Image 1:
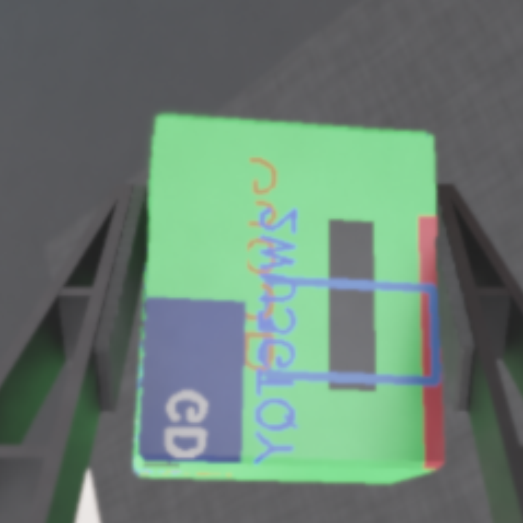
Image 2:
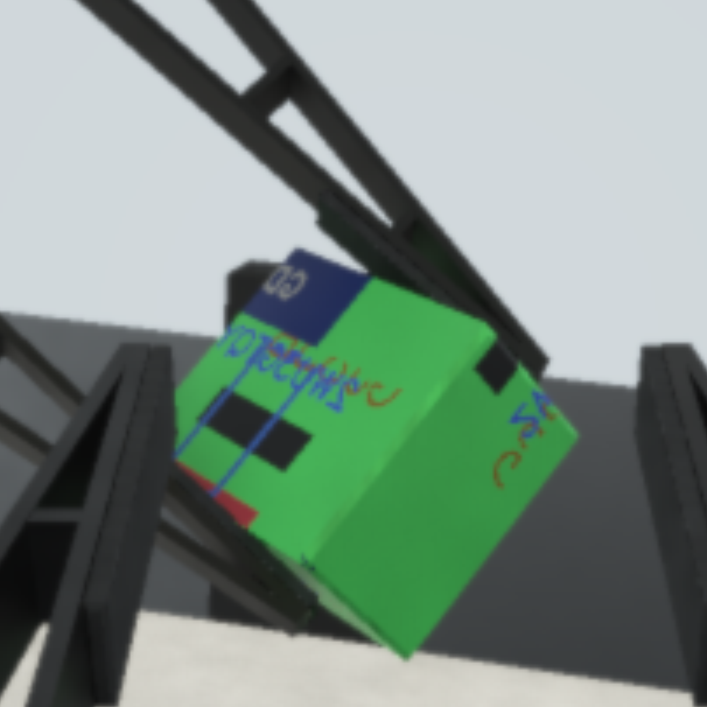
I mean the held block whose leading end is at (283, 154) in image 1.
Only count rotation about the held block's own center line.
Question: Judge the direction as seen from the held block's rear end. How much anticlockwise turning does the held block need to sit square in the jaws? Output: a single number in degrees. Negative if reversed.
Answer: 9
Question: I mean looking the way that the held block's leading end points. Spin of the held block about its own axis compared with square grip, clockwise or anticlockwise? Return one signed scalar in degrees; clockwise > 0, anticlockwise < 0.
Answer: 9
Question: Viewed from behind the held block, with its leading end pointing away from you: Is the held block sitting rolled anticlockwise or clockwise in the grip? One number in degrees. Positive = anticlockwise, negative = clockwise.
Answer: -9
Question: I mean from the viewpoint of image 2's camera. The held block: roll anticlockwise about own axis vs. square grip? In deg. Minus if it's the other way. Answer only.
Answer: 9
